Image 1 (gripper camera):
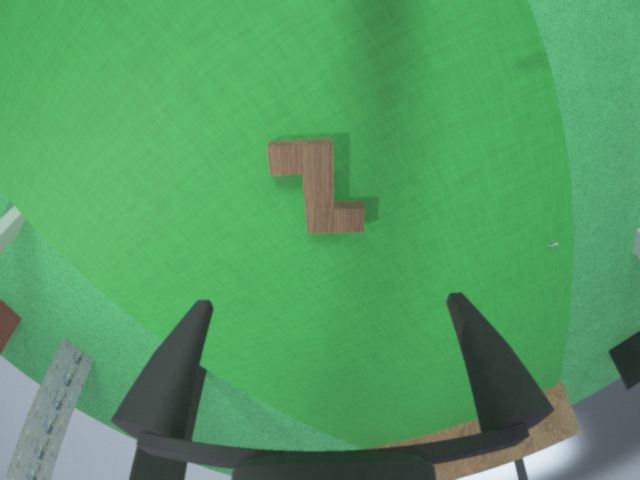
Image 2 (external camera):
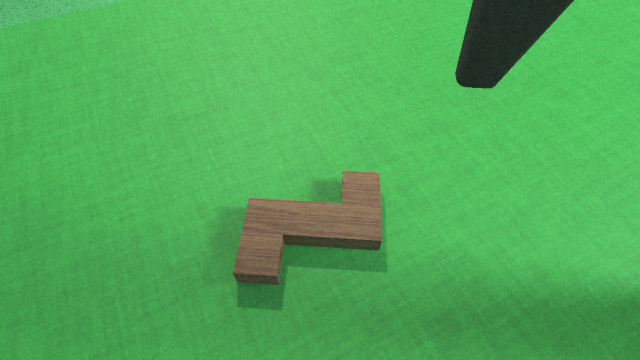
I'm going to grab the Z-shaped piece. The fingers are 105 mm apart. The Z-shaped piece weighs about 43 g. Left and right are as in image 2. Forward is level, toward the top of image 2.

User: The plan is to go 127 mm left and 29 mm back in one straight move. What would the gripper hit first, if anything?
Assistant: Nothing
